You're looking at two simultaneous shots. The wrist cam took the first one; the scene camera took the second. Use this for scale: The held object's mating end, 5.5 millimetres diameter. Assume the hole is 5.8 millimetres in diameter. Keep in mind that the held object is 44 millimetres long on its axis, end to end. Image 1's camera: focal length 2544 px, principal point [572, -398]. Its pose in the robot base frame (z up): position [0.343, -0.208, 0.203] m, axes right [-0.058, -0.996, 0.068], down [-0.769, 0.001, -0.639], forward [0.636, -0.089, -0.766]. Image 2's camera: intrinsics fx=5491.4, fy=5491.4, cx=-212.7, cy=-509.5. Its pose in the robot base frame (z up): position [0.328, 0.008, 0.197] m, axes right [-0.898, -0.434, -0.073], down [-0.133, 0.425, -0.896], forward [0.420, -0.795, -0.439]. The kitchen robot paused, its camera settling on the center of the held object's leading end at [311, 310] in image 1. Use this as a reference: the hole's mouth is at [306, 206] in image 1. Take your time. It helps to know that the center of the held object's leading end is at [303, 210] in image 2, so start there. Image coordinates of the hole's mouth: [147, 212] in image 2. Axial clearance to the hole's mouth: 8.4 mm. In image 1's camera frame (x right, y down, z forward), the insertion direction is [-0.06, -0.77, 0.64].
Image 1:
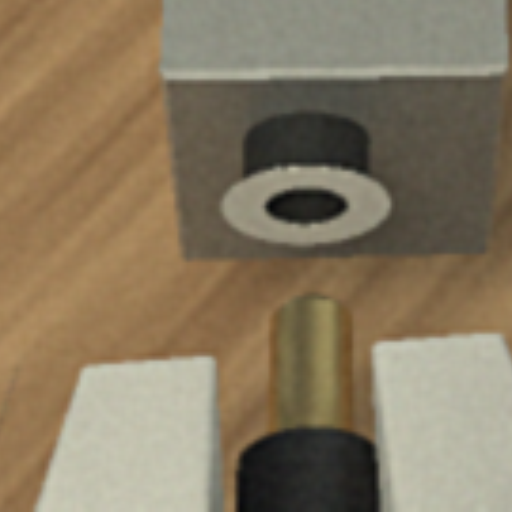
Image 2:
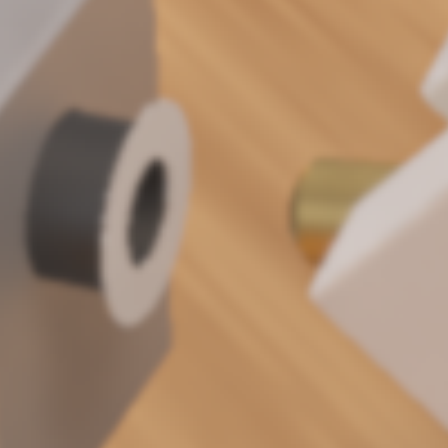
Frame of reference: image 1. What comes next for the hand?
Swing the held object's back end 7° away from the viewer, pivoting on its leading end. Shift the held object 1.7 mm away from the viewer. Then slide it straight in.
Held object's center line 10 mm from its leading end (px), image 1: [310, 449]
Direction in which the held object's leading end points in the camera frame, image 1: [-0.07, -0.68, 0.73]
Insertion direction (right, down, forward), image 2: [-0.90, -0.13, 0.42]
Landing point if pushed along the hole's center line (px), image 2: [148, 179]
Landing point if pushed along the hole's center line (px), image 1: [312, 194]

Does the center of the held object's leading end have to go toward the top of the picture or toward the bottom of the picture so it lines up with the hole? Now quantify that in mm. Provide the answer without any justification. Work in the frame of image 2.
Down, 1.6 mm
